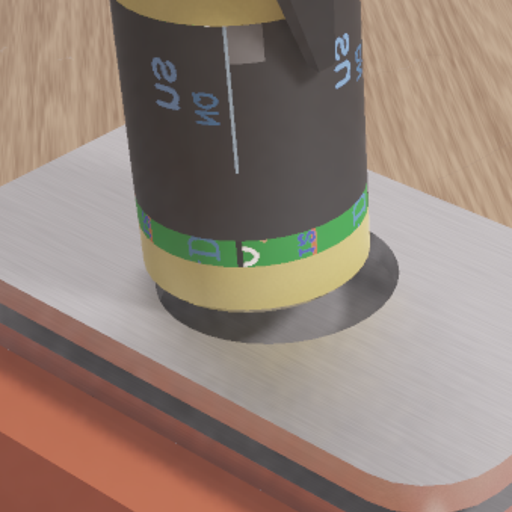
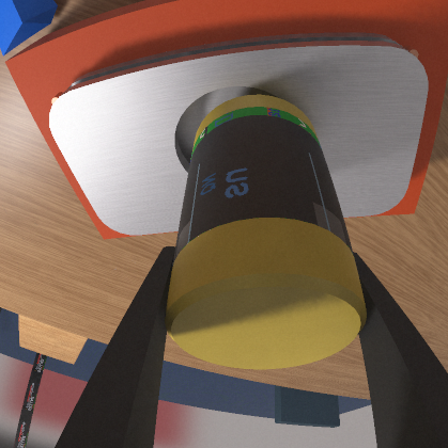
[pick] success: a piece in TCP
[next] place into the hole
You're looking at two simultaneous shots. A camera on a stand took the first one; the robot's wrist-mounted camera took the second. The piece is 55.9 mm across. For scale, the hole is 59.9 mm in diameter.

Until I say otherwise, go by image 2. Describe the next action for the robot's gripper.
Move the piece 7.7 mm left. Then slide it straight in.
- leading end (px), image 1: [257, 254]
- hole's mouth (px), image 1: [277, 274]
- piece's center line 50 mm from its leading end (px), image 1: [241, 68]
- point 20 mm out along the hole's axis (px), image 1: [272, 203]
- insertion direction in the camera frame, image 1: [0.02, 0.79, 0.61]
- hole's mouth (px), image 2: [239, 145]
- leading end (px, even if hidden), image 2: [256, 148]
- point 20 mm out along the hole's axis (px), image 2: [239, 171]
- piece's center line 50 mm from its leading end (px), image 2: [261, 227]
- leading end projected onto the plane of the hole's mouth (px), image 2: [255, 145]
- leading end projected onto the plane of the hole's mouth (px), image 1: [258, 262]
